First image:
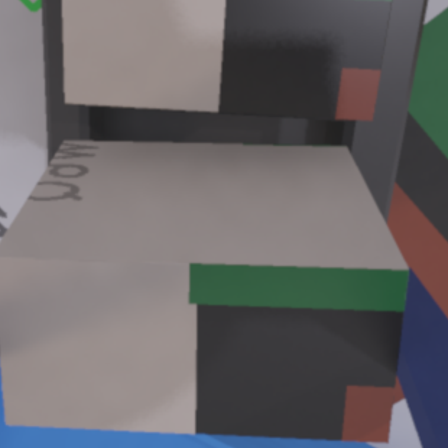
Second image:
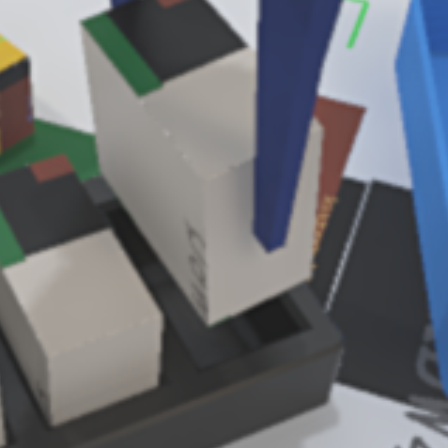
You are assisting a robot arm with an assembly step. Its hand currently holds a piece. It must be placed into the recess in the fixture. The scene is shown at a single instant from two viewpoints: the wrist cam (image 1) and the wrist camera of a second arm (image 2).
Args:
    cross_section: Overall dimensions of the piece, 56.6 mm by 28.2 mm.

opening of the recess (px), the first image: [211, 175]
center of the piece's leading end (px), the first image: [202, 207]
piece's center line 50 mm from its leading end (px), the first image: [194, 345]
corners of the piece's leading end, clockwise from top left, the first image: [64, 140], [346, 145], [335, 272], [70, 264]
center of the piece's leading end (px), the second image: [201, 223]
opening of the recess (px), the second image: [199, 264]
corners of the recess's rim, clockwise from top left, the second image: [104, 207], [199, 176], [302, 325], [200, 364]
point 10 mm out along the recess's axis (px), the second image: [202, 239]
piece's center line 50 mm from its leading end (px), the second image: [195, 77]
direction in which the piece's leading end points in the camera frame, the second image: [0.08, 0.60, 0.80]
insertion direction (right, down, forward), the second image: [-0.02, 0.63, 0.78]
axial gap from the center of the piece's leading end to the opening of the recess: 18.8 mm
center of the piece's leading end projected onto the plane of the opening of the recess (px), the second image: [196, 270]
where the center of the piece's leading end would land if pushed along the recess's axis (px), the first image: [205, 167]

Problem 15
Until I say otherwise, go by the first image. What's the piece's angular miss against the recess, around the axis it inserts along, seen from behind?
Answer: 2 degrees counterclockwise

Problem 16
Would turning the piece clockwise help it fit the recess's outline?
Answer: Yes.

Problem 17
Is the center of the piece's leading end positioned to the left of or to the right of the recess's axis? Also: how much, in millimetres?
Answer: left, 1.6 mm

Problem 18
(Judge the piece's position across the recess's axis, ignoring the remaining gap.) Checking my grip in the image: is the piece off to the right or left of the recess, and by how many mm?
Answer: Left, 1.6 mm

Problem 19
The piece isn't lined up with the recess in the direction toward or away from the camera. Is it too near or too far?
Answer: Too near

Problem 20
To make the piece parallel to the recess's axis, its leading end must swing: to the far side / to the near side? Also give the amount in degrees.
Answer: near side, 6°

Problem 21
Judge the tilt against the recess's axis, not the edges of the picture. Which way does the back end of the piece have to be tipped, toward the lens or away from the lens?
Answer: Away from the lens
